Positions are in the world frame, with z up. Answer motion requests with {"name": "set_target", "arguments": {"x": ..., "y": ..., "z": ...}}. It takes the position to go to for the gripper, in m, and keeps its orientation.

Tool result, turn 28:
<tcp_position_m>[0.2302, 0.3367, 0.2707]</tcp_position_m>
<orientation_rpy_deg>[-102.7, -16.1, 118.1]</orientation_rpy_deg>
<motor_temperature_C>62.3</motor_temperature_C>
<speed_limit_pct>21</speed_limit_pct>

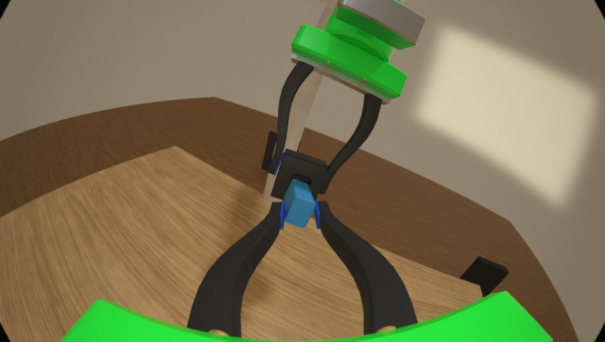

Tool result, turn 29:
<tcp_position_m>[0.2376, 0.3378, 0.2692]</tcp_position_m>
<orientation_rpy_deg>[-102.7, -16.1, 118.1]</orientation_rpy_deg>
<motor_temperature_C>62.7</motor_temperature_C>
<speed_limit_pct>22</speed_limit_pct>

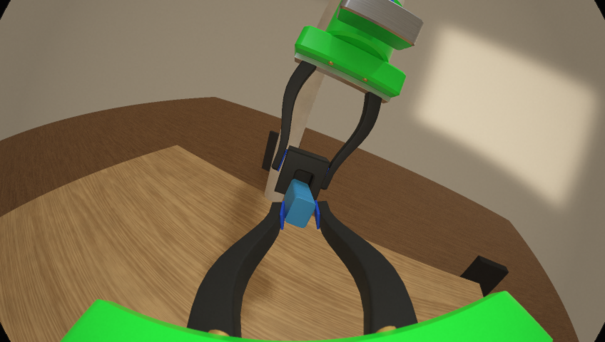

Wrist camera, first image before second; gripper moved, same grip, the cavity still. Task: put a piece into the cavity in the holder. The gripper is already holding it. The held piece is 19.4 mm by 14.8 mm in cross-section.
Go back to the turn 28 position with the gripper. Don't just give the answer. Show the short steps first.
Now at [0.2376, 0.3378, 0.2692]
Move by [-0.0074, -0.0011, 0.0015]
x: 0.2376 - 0.0074 = 0.2302
y: 0.3378 - 0.0011 = 0.3367
z: 0.2692 + 0.0015 = 0.2707
So: {"name": "set_target", "arguments": {"x": 0.2302, "y": 0.3367, "z": 0.2707}}
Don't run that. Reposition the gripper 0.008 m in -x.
{"name": "set_target", "arguments": {"x": 0.2296, "y": 0.3378, "z": 0.2692}}
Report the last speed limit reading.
22%
